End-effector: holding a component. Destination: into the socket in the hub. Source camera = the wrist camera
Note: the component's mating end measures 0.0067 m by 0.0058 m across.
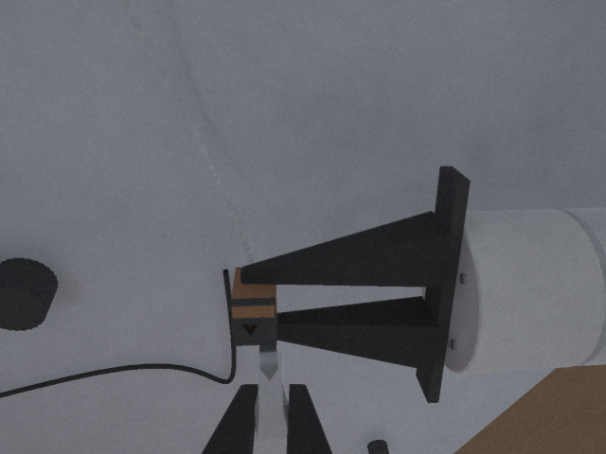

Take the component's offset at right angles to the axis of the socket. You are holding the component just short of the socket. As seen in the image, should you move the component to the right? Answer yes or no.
No
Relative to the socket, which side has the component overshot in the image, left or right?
Right
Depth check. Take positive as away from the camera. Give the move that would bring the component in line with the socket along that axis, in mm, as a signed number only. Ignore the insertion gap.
-1.2
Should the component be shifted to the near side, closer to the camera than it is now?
Yes
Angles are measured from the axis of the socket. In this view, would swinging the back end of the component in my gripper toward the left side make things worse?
No
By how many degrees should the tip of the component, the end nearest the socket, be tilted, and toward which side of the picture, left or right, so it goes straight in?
3° to the right
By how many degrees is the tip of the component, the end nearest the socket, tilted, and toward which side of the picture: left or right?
3° to the left
